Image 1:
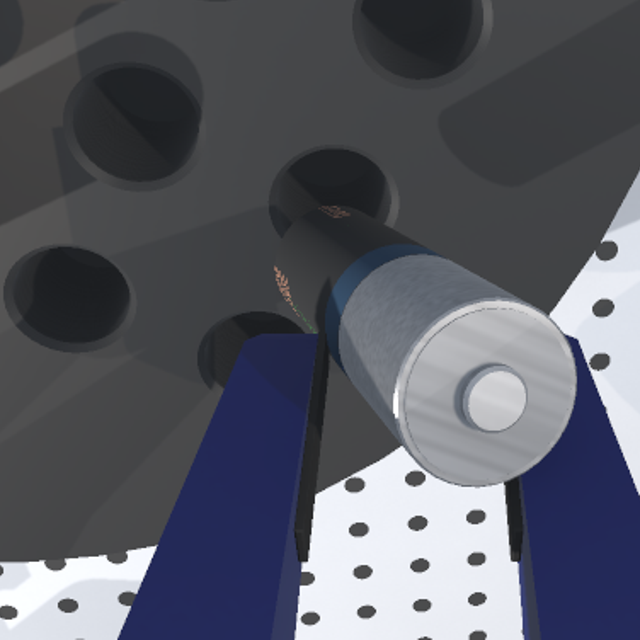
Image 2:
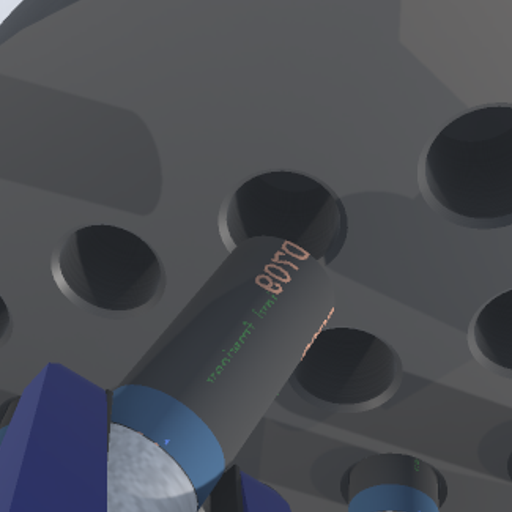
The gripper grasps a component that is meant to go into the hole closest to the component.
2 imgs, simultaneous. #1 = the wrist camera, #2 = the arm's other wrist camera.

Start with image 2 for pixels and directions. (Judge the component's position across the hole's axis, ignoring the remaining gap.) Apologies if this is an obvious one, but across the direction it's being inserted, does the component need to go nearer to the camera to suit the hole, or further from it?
further
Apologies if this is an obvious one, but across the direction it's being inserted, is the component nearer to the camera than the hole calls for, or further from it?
nearer
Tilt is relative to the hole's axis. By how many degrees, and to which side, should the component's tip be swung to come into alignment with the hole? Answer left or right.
20 degrees, left
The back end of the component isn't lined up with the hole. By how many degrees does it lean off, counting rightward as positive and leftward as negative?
-20°
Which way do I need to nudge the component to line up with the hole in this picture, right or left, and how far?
Left, 1.2 mm
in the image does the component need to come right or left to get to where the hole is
left
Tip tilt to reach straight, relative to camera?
7° away from the camera.
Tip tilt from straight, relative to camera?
7° toward the camera.
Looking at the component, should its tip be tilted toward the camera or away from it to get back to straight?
away
